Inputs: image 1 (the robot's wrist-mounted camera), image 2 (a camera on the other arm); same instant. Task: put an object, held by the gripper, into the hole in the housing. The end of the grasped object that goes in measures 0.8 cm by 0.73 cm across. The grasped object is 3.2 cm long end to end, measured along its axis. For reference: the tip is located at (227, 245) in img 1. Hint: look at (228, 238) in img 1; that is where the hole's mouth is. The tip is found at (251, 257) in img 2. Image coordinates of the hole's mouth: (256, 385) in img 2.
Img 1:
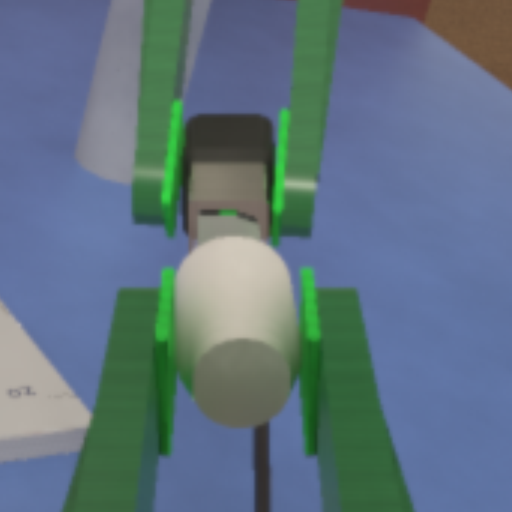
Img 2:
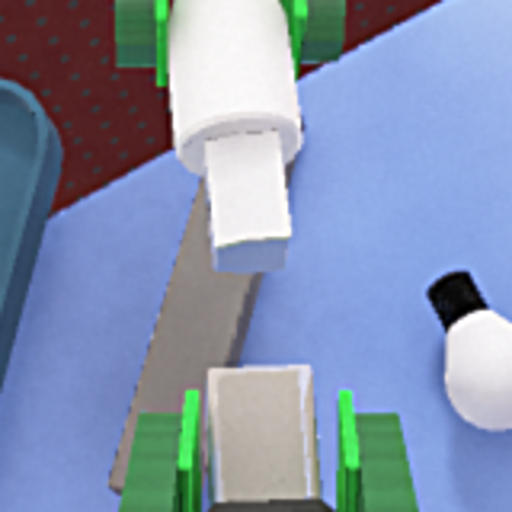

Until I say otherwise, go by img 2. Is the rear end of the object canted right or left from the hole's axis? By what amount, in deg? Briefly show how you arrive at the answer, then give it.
Tip at (251, 257)
20 mm back along its center line: (232, 83)
If it were straight, that would be at (241, 82)
The difference has a component of 9.1 px left
At about 9.59 px/mm, that's 9.1 / 9.59 = 0.9 mm
Its rear end leans asin(0.9 / 20) = 3° that way, so its tip points right
So: Left, 3°
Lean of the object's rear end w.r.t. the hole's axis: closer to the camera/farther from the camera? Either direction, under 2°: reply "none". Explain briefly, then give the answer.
Tip at (251, 257)
20 mm back along its center line: (232, 83)
If it were straight, that would be at (241, 82)
The difference has a component of 0.6 px closer to the camera
At about 4.96 px/mm, that's 0.6 / 4.96 = 0.1 mm
Its rear end leans asin(0.1 / 20) = 0° that way
So: none
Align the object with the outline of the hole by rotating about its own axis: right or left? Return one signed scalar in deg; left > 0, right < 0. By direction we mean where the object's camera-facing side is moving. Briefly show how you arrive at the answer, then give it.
Across its tip, its midline runs from (214, 260) to (288, 255)
Matched to the hole, that would run from (214, 260) to (288, 255)
So it's rolled about 0°
So: 0
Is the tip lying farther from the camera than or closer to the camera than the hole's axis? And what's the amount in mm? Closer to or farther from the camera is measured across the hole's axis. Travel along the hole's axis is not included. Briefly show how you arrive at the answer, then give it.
Img 2: tip at (251, 257), hole at (256, 385)
Img 1: tip at (227, 245), hole at (228, 238)
Let g be the gap along the axis, d the offset away from img 2's camera, and s the offset to the right in img 2
s ≈ 0.2 mm
In img 2 it looks 12.5 mm out along the axis: 0.95 g - 0.33 d = 12.5
In img 1 it looks 0.8 mm out along the axis: 0.42 g + 0.91 d - 0.05 s = 0.8
Solving: g = 11.6 mm, d = -4.5 mm
So: Closer, 4.5 mm
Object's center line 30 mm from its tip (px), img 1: (240, 372)
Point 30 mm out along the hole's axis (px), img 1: (226, 354)
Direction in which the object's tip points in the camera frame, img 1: [-0.06, -0.32, 0.94]
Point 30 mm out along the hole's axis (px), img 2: (241, 118)
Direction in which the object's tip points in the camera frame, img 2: [0.11, 0.89, -0.44]
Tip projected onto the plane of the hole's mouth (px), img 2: (258, 369)
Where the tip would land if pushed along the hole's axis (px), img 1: (228, 206)
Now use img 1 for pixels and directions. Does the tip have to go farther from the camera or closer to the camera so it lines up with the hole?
Farther
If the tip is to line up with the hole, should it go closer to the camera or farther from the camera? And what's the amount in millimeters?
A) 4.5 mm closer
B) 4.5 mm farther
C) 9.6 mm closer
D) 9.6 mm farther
B
